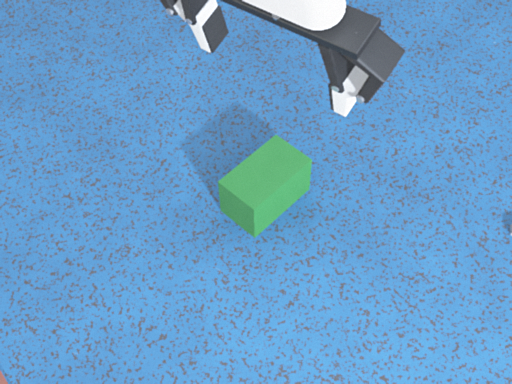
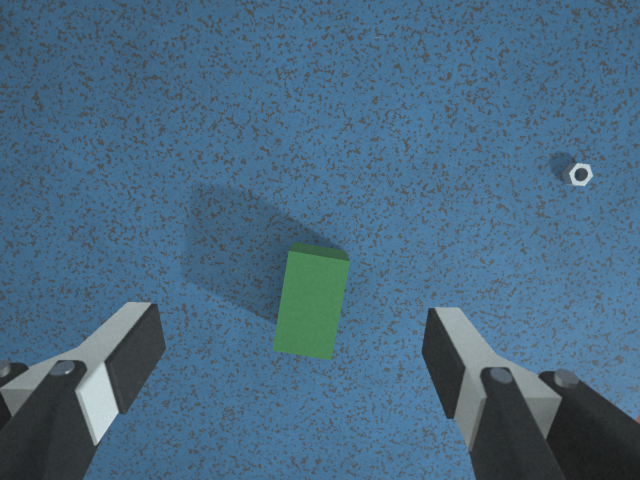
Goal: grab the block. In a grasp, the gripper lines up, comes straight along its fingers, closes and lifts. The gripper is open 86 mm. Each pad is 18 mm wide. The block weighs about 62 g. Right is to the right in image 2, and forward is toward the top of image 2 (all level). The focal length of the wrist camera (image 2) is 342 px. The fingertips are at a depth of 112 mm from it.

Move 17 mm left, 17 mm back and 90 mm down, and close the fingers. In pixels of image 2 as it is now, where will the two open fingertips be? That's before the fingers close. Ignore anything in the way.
(205, 295) and (349, 297)

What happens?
It's held firmly, and lifts cleanly.

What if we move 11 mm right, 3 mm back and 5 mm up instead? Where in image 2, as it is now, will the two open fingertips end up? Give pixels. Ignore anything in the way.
(189, 341) and (463, 345)

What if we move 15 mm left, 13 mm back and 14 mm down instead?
(141, 345) and (371, 349)
